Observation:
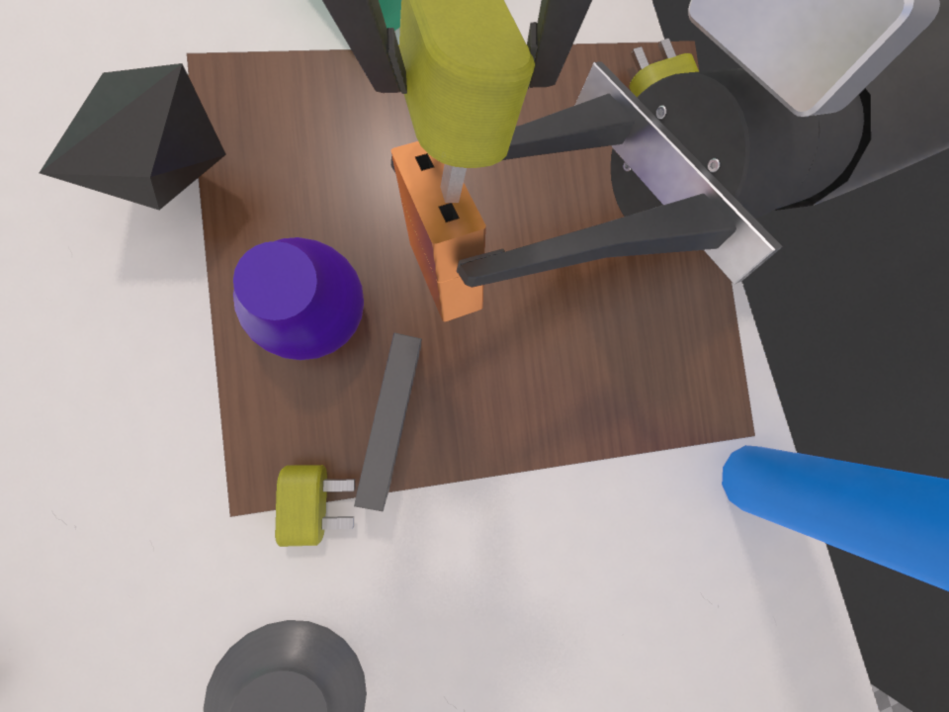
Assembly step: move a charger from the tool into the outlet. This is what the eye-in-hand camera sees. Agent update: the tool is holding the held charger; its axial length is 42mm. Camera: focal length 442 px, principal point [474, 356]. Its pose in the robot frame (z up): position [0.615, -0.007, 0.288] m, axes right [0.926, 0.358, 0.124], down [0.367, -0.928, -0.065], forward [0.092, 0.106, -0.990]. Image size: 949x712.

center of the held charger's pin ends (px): [440, 169]
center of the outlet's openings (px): [436, 186]
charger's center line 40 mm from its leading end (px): [466, 20]
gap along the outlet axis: 4 mm
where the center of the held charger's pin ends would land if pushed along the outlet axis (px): [441, 180]
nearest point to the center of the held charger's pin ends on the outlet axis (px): [435, 175]
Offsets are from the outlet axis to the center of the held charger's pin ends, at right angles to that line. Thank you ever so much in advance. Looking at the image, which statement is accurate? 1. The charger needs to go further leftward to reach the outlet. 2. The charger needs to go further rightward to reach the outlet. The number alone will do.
1
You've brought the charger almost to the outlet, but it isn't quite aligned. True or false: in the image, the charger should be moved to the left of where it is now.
True
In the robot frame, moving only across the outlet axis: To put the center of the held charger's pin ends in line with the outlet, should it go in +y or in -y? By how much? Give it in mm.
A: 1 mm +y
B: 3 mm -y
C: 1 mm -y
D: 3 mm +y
B
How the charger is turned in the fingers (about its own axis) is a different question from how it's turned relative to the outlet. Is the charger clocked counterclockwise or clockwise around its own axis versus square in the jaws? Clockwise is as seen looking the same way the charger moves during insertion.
counterclockwise
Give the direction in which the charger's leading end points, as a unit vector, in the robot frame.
[0.06, -0.41, -0.91]
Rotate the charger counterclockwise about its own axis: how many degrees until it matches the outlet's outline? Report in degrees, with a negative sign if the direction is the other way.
7
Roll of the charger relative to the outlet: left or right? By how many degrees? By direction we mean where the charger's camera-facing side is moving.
left, 7°
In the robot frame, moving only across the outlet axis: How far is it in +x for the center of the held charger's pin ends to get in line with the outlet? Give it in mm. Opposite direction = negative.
-1
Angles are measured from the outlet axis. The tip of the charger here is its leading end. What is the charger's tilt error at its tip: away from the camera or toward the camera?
The tip is off by 3° toward the camera.
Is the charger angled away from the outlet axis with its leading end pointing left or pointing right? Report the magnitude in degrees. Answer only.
left, 12°
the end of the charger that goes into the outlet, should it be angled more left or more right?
right
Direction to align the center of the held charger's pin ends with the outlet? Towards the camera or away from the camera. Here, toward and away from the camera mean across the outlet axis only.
towards
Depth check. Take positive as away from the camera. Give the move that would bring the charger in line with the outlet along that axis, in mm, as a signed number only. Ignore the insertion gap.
-2
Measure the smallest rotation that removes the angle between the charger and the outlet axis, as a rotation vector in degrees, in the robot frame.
[7, -9, 5]
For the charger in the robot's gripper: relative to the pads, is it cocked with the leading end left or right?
left
